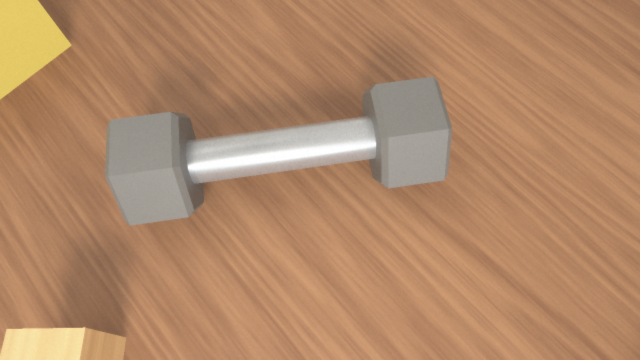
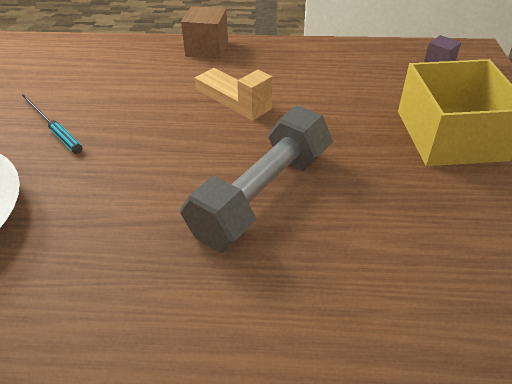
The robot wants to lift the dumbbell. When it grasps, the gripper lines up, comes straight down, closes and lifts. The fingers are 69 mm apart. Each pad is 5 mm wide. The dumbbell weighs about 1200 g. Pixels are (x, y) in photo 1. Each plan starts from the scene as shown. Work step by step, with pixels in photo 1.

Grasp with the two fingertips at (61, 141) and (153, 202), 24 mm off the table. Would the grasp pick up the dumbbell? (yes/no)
Way in: a finger hits the dumbbell at (137, 180).
Answer: no

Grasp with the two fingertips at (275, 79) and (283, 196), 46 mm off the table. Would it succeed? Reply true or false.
Way in: clear.
Between the pads: nothing. They close 6 mm short of it.
Answer: false
